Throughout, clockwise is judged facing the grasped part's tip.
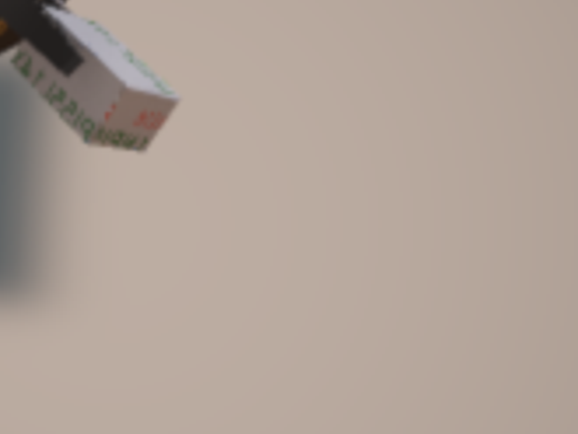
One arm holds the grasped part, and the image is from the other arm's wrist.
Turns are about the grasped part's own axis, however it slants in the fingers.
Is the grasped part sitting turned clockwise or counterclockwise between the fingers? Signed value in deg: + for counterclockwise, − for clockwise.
19
